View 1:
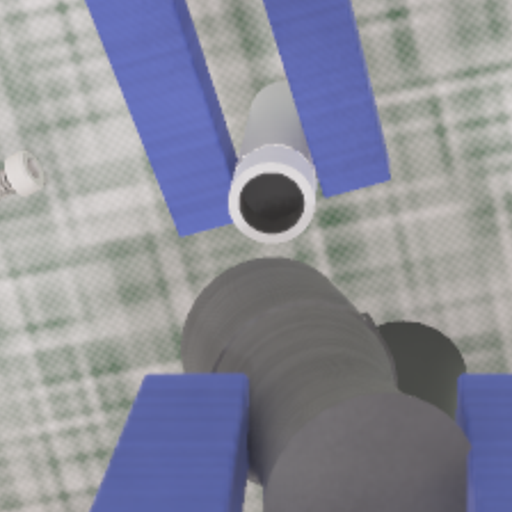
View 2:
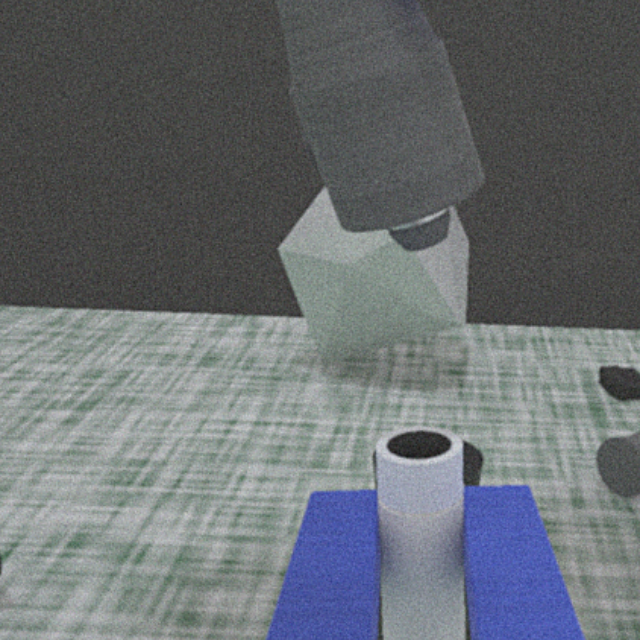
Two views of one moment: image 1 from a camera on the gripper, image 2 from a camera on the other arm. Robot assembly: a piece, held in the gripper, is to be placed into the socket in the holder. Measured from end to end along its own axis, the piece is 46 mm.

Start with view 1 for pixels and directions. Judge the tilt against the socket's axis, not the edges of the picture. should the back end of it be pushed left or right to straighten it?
left
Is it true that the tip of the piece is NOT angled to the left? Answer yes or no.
no
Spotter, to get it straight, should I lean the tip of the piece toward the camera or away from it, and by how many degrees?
Toward the camera, 11°
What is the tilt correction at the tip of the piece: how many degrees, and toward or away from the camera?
11° toward the camera
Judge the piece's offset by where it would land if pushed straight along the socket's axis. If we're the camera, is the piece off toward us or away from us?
away from us
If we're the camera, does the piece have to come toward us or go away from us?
toward us
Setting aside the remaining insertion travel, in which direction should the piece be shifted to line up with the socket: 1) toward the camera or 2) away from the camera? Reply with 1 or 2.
1
